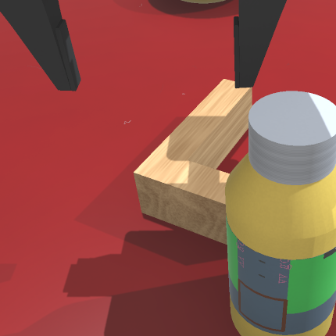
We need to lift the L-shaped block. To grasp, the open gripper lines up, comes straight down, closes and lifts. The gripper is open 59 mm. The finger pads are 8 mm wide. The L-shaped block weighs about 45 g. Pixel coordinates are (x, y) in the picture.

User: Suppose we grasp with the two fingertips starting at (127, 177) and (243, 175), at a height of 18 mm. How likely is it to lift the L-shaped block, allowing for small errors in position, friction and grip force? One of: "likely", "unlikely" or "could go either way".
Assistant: likely
